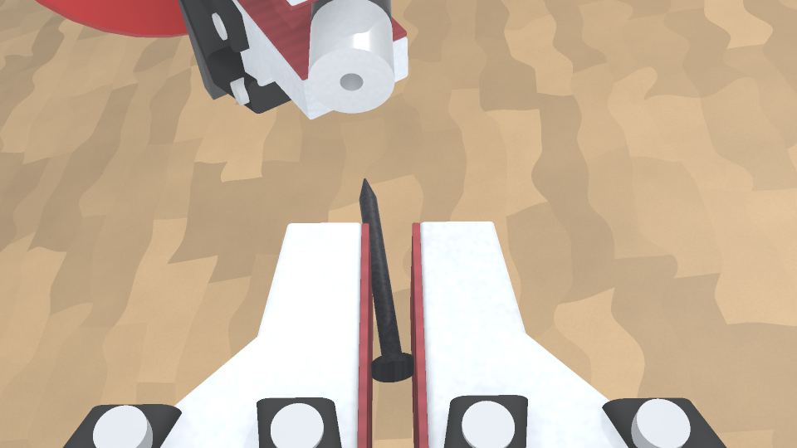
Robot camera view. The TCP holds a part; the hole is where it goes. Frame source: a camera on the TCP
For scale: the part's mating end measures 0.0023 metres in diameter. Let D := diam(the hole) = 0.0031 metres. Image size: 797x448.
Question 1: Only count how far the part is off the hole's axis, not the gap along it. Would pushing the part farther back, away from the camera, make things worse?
Yes

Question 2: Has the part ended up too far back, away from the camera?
Yes

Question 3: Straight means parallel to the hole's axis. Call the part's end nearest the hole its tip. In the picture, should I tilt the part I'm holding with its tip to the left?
No

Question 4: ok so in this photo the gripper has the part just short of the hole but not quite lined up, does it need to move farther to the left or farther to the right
farther to the left
